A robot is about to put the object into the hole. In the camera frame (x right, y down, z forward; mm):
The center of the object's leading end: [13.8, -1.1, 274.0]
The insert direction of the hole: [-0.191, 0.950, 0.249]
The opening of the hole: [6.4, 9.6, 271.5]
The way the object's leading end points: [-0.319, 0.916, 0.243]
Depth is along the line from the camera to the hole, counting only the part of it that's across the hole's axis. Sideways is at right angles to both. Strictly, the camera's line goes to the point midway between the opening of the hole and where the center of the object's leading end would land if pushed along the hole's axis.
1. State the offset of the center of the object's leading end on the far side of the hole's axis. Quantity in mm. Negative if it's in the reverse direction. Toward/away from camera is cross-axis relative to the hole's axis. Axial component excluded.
+6

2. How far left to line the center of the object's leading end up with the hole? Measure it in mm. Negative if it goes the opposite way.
+5

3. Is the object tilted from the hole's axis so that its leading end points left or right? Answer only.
Left
